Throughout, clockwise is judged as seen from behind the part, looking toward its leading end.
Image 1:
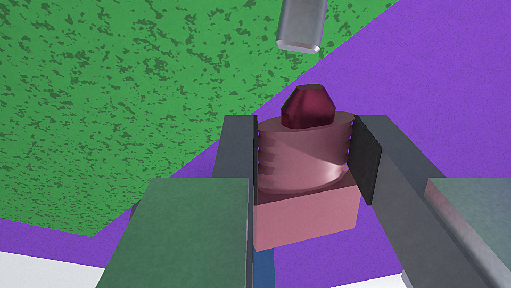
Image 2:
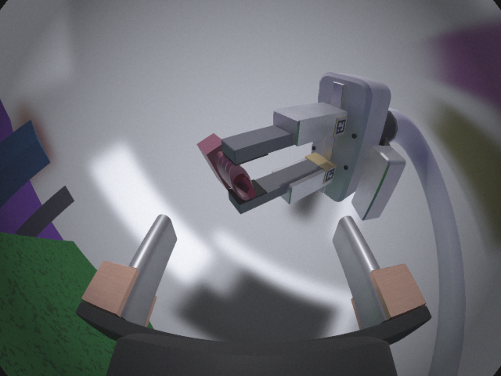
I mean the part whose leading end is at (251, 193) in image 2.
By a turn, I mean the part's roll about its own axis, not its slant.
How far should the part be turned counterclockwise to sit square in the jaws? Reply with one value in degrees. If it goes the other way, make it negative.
18
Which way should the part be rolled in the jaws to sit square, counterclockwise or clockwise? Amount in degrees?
18° counterclockwise
